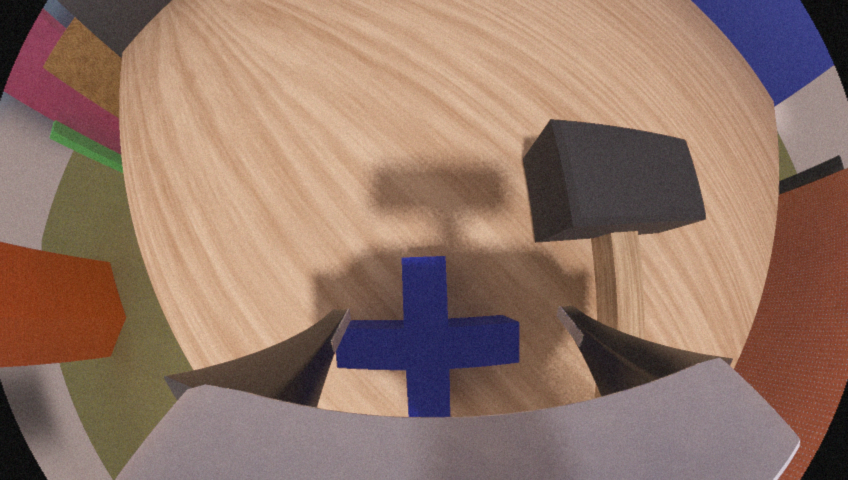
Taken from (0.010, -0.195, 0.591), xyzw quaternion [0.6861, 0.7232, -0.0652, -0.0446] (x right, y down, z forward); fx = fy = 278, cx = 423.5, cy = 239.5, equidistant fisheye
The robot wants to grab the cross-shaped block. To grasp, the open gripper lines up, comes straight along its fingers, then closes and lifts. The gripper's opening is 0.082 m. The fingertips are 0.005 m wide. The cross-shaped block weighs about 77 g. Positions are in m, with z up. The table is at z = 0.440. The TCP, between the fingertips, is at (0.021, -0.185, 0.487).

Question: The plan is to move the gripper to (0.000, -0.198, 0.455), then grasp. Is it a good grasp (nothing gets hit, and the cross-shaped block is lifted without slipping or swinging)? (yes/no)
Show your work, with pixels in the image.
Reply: Open fingertips: (346, 262) and (508, 262)
Their height above the table: 0.015 m
Way in: clear.
The fingers overlap it by 0.019 m from their tips.
Width at the pads: 0.019 m
Once gripped, the pads press on it head-on.
Weight: about 77 g
Center of mass: (427, 342)
The pads can hold that.
Answer: yes

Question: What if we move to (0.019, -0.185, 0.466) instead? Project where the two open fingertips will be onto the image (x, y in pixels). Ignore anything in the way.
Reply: (363, 303) and (539, 301)

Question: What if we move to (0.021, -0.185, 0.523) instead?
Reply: (312, 327) and (608, 320)

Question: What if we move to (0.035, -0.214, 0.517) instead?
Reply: (240, 349) and (505, 367)

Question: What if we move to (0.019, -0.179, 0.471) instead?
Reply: (374, 306) and (554, 303)

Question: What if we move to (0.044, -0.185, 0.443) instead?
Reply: (371, 346) and (520, 344)

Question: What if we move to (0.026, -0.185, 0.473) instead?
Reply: (358, 320) and (544, 318)

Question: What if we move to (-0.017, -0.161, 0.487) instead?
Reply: (417, 219) and (603, 222)
